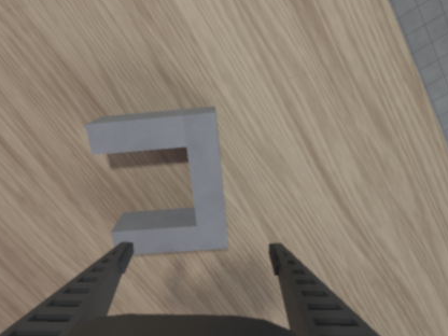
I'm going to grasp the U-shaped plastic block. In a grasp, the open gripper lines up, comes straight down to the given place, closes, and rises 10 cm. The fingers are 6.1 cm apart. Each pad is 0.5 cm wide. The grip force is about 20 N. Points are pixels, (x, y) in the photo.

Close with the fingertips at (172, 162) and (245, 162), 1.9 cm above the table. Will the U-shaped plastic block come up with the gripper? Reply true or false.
true
